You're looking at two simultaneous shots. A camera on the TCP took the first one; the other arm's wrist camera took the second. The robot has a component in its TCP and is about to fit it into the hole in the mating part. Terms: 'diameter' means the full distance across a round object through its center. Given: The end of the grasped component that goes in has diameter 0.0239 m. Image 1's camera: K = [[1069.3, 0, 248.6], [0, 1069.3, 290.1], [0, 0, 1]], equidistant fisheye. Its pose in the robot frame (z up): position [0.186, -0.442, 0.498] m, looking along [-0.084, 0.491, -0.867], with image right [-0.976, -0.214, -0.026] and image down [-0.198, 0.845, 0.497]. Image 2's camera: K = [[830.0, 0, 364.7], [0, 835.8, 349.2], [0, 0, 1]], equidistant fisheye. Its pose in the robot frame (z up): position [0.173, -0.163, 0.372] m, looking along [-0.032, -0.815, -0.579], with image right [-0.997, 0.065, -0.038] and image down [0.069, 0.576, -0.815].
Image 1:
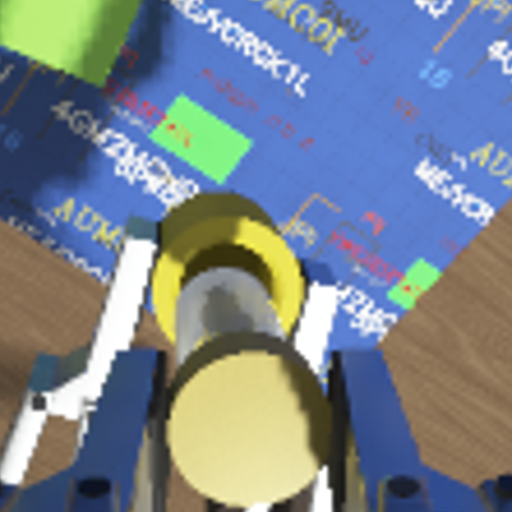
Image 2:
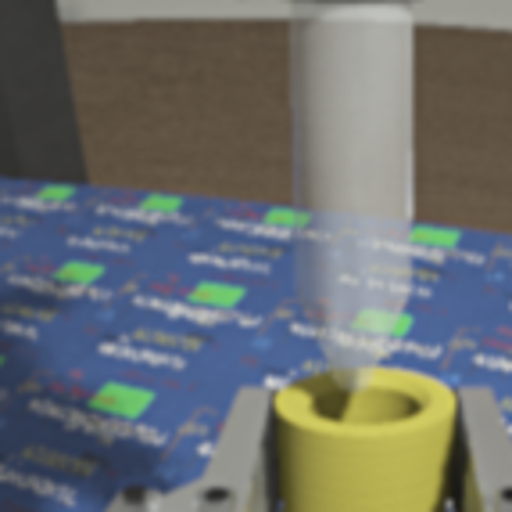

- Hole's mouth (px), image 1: (227,291)
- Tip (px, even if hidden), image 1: (218,294)
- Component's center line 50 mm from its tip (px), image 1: (232,353)
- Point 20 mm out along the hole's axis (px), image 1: (233,312)
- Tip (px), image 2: (353,385)
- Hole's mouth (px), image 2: (365,398)
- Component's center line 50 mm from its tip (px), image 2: (352,151)
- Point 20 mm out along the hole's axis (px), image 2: (365,309)
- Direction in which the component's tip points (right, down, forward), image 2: [0.00, 0.95, 0.32]
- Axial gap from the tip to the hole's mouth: 3 mm
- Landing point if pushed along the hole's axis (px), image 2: (353,399)
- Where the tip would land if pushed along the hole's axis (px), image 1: (217,291)

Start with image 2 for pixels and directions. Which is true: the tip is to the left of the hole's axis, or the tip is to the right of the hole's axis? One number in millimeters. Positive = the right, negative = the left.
-3

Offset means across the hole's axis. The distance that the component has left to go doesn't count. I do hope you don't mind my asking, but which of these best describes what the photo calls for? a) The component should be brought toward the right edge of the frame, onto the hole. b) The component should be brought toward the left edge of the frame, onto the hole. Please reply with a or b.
a
